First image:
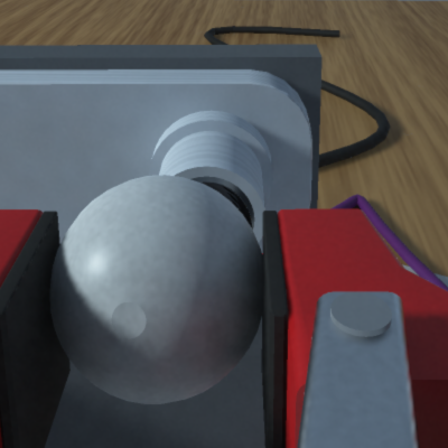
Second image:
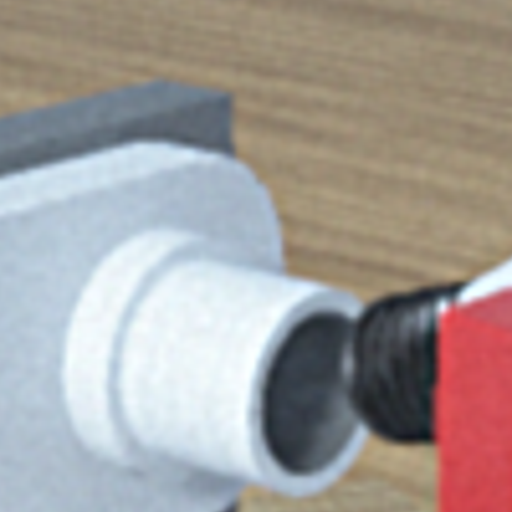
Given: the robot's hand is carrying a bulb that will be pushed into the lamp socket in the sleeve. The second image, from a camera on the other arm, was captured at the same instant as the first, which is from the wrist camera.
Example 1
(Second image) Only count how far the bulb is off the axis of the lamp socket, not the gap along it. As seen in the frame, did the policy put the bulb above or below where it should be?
Above
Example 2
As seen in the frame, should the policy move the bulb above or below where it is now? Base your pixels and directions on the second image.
Below
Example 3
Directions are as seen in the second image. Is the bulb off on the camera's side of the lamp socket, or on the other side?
the camera's side
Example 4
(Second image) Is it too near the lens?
Yes
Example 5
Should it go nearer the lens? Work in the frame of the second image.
No
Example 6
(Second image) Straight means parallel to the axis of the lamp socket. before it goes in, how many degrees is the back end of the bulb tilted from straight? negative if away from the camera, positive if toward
+14°
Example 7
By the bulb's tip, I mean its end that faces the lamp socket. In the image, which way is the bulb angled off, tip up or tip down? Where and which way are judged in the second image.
Tip down
